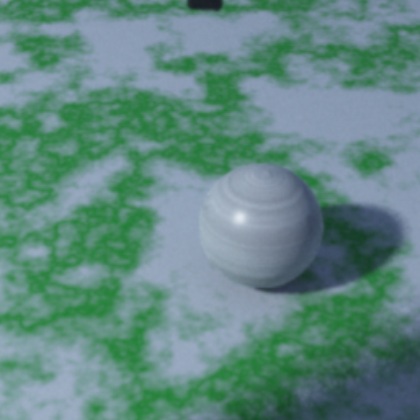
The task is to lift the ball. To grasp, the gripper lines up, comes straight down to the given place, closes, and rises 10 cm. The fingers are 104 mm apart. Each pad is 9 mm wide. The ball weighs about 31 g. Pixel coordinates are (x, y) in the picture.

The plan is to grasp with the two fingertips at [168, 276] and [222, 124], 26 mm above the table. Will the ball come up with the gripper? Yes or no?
No
